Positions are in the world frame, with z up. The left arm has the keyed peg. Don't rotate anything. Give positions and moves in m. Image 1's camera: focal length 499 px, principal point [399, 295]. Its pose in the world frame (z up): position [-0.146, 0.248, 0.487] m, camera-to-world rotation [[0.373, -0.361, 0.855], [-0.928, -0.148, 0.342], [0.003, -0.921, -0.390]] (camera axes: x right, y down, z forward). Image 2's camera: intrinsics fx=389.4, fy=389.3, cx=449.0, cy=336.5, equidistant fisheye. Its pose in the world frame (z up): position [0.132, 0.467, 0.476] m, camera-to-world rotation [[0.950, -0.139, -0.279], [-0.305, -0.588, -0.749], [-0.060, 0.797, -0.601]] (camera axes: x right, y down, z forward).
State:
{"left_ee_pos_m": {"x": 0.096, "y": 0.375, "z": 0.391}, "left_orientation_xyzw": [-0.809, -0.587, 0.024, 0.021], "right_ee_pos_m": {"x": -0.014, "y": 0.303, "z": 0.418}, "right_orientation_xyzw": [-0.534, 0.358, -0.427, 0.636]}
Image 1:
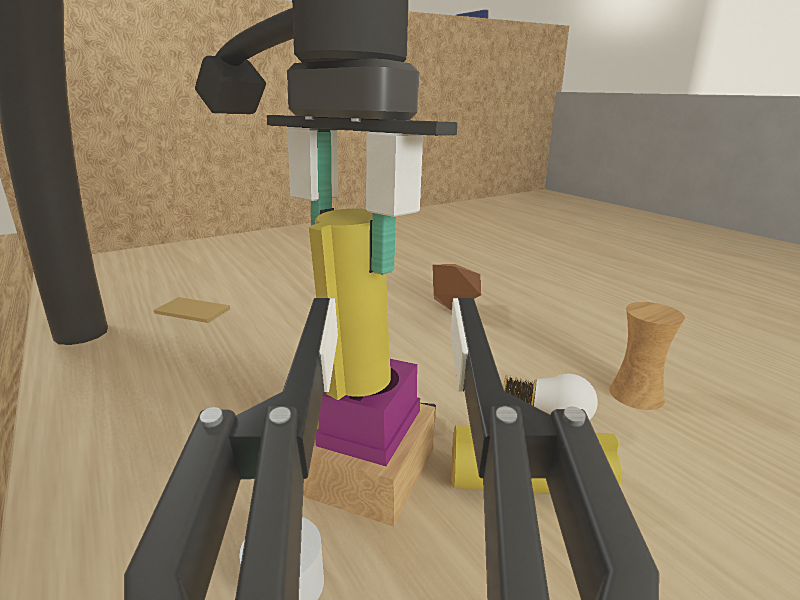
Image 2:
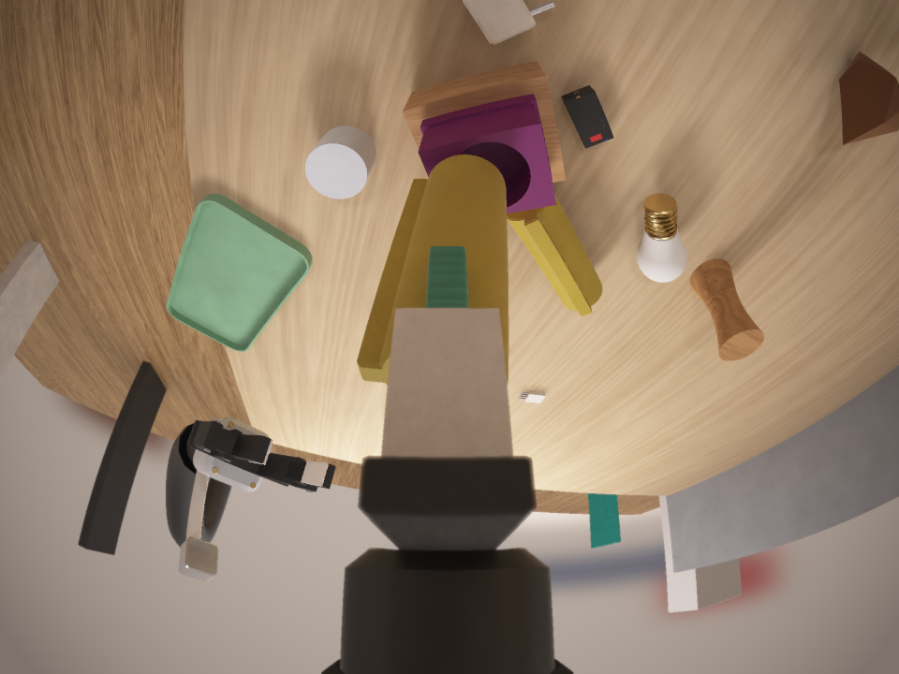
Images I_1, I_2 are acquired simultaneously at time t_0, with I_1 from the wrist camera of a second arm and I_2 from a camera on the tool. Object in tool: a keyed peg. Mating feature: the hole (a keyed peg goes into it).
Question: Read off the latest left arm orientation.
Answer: [-0.809, -0.587, 0.024, 0.021]
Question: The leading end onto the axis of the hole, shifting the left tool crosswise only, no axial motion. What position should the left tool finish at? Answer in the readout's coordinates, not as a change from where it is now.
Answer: {"x": 0.108, "y": 0.375, "z": 0.391}
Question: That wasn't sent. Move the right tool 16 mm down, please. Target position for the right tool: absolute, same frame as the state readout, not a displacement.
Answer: {"x": -0.014, "y": 0.303, "z": 0.402}
